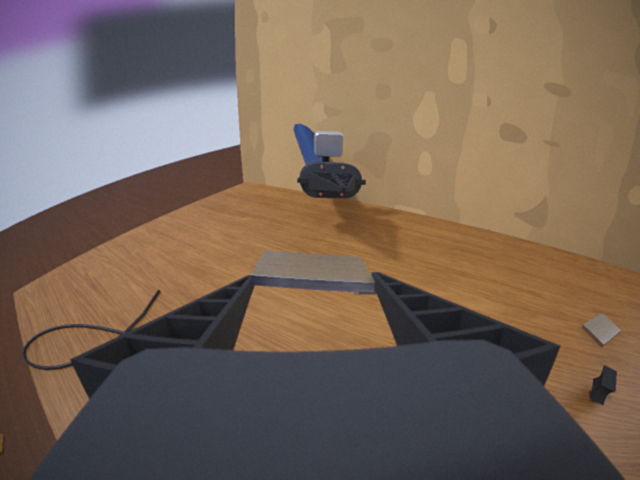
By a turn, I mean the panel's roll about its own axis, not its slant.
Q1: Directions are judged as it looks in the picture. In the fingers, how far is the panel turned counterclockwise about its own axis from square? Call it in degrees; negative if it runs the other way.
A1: -5
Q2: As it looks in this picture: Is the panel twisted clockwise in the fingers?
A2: yes
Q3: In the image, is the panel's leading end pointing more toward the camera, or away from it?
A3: away
